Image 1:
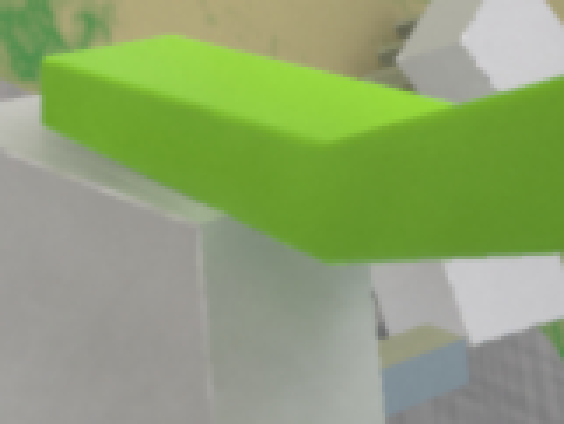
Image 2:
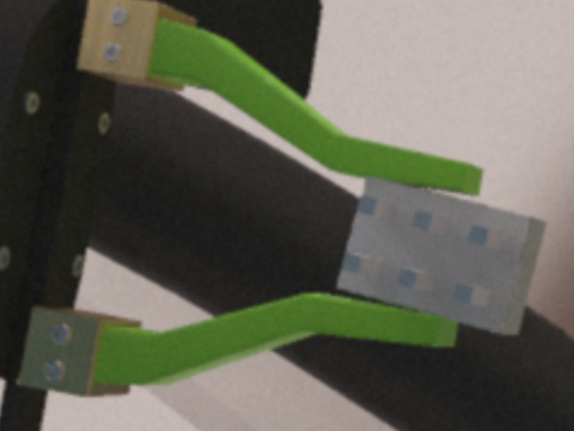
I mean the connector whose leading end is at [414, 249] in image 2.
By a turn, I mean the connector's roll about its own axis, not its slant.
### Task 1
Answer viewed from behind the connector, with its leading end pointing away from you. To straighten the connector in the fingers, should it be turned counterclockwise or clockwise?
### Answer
clockwise
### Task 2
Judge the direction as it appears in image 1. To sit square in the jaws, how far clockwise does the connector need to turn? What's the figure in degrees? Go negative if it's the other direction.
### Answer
5
